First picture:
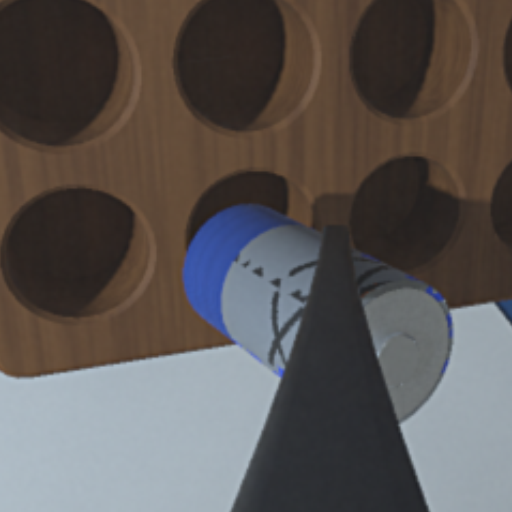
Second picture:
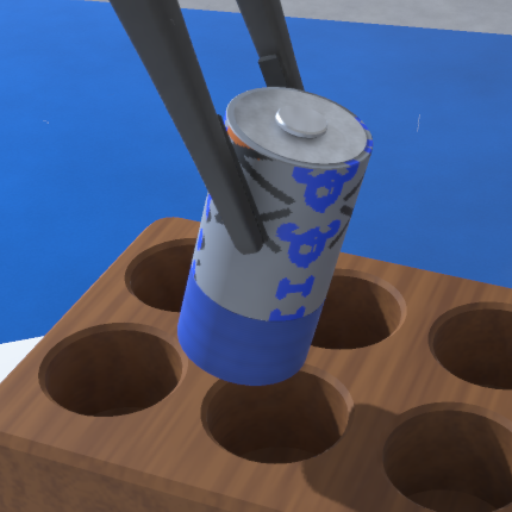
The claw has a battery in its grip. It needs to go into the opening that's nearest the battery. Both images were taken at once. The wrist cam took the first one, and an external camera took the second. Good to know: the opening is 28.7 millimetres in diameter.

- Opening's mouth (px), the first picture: [255, 235]
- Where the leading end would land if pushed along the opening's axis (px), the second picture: [244, 401]
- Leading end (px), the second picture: [242, 339]
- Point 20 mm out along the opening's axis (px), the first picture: [282, 268]
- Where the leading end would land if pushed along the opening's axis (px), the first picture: [222, 240]

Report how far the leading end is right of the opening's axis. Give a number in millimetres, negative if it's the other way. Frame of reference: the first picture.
-7.2

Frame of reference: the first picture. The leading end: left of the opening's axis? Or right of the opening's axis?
Left
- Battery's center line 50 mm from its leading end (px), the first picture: [392, 358]
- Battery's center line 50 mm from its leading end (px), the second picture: [300, 124]
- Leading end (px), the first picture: [241, 266]
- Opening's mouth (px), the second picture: [277, 409]
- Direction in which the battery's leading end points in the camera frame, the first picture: [-0.56, -0.31, 0.77]

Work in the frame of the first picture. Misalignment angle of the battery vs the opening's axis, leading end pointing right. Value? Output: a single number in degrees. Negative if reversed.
-13

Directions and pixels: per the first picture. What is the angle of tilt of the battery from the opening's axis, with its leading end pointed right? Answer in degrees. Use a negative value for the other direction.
-13
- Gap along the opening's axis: 15.8 mm

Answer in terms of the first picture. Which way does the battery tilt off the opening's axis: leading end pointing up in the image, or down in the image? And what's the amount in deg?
Down, 2°
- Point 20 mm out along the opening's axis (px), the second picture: [277, 330]
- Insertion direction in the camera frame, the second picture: [-0.02, 0.85, 0.53]

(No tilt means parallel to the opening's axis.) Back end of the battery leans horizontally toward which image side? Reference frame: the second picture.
Right

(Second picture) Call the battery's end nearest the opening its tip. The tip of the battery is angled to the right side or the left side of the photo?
It is angled to the left side.
